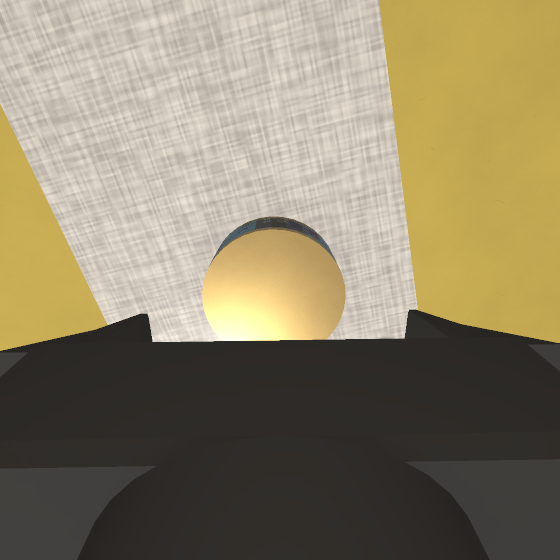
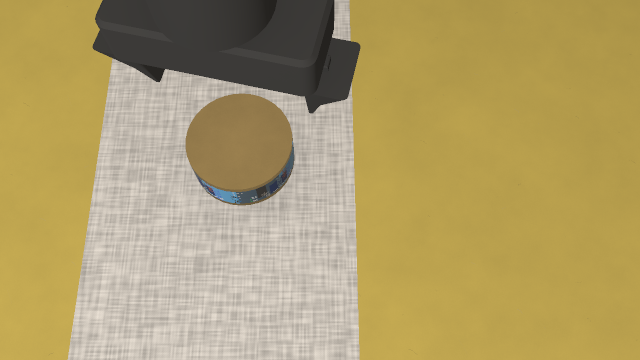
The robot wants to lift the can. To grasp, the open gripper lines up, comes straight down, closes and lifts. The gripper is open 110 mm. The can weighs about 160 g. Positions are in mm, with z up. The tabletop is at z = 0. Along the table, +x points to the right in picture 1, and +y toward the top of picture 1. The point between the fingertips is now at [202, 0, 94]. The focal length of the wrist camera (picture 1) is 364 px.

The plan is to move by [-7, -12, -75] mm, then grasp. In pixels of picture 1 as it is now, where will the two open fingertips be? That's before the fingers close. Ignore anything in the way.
[180, 288] and [354, 286]

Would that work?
Yes.

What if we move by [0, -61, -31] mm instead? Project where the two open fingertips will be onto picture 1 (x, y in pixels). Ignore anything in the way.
[182, 397] and [374, 393]

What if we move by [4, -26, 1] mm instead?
[167, 381] and [408, 377]

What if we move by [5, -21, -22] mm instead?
[179, 344] and [395, 341]

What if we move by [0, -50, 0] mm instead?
[164, 422] and [392, 418]

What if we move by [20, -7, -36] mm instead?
[211, 307] and [419, 304]

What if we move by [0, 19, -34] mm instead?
[167, 262] and [388, 259]

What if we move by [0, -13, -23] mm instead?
[167, 331] and [386, 327]

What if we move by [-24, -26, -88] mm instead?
[161, 299] and [323, 297]
